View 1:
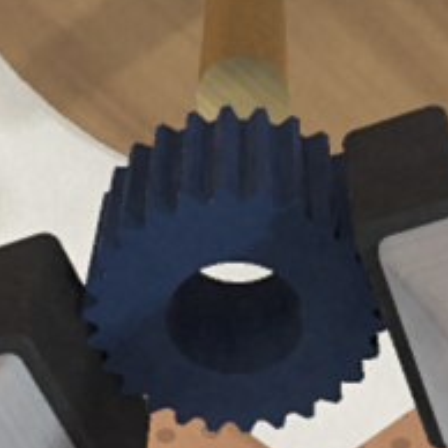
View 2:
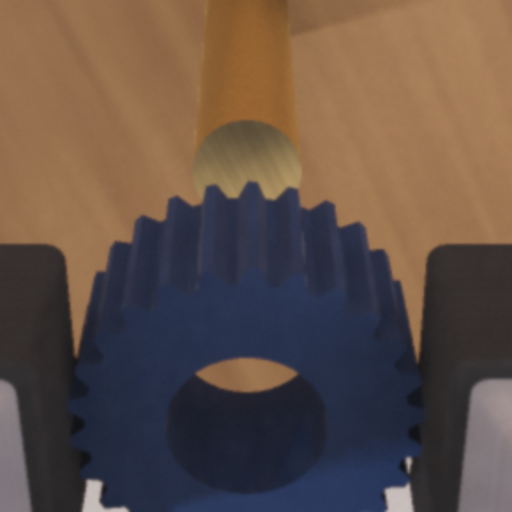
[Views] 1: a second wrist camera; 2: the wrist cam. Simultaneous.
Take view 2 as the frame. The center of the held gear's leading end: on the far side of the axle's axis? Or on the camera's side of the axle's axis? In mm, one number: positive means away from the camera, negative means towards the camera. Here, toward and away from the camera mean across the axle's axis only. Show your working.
View 2: leading end at (246, 330), axle at (247, 172)
View 1: leading end at (237, 230), axle at (243, 99)
Let g be the gap along the axis, d the offset away from view 2's camera, and s the offset to the right in view 2
s ≈ -0.1 mm
In view 2 it looks 14.9 mm out along the axis: 0.4 g + 0.92 d = 14.9
In view 1 it looks 14.4 mm out along the axis: 0.44 g - 0.84 d + 0.32 s = 14.4
Solving: g = 34.8 mm, d = 1.1 mm
Final answer: +1.1
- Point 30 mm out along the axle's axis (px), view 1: (240, 215)
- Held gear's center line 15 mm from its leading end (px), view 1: (235, 310)
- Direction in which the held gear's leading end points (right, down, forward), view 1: [0.00, -0.61, 0.79]
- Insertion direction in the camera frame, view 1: [0.00, -0.61, 0.79]
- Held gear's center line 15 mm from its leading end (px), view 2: (247, 417)
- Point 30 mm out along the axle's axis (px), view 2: (247, 295)
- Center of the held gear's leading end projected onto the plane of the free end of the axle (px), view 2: (246, 181)
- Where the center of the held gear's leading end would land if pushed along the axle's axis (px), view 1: (240, 91)
